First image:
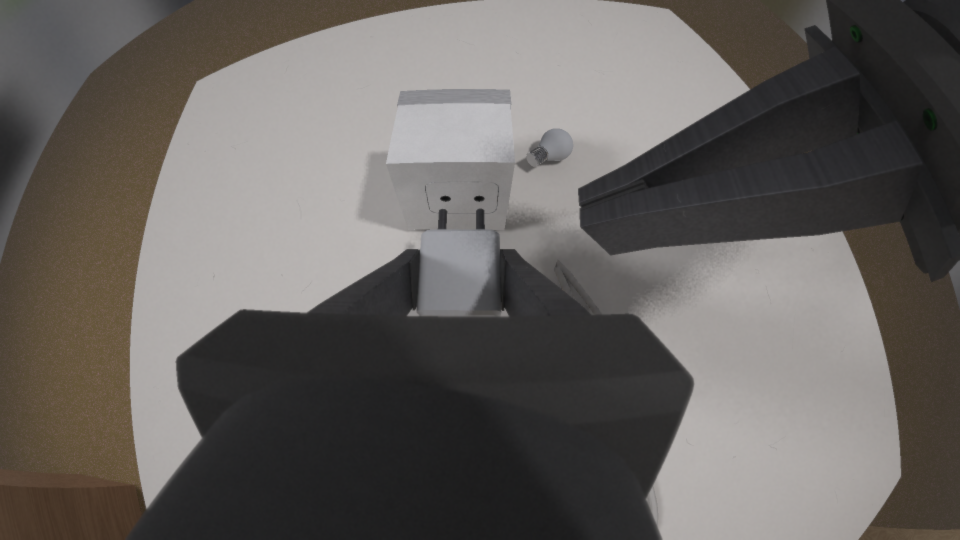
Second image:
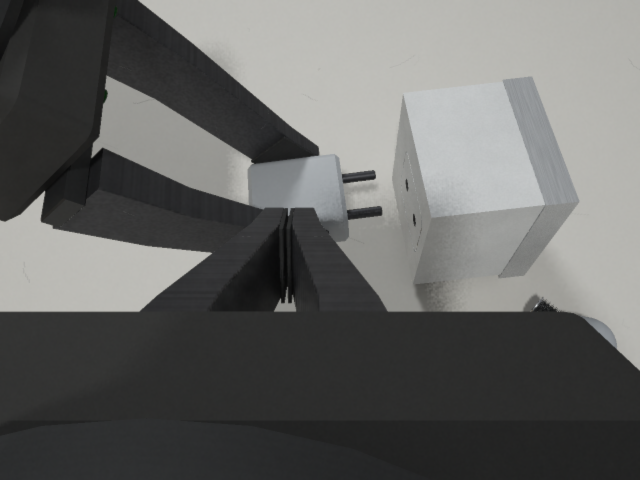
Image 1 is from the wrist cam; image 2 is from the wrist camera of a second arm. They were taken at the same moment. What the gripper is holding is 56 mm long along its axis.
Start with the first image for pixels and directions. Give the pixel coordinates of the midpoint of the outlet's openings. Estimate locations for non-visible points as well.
[462, 198]
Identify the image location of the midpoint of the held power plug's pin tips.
[461, 210]
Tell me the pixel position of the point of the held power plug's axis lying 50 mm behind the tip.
[459, 305]
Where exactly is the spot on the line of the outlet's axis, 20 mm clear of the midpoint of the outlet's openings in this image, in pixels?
[461, 229]
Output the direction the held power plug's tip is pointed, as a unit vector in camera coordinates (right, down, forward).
[0.00, -0.94, 0.35]
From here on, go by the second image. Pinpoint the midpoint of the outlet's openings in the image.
[410, 202]
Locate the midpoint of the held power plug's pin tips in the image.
[378, 192]
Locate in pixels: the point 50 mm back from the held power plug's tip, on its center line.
[266, 206]
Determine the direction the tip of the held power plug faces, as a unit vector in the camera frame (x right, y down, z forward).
[0.99, -0.12, -0.02]
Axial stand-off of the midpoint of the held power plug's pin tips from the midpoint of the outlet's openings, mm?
15.6 mm
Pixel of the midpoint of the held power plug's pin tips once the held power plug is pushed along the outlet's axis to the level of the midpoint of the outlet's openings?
[413, 188]
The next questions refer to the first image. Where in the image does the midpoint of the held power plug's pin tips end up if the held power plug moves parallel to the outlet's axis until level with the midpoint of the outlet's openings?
[462, 185]
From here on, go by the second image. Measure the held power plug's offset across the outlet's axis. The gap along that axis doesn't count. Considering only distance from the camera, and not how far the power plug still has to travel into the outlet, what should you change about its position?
Move it farther from the camera
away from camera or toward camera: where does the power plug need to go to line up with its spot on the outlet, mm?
away from camera, 11.1 mm
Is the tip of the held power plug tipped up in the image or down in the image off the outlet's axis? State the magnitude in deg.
up, 1°
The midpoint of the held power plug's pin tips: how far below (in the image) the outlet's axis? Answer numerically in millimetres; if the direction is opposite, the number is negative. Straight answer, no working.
-6.1
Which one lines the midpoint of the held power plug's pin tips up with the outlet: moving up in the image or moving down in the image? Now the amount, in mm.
down, 6.1 mm
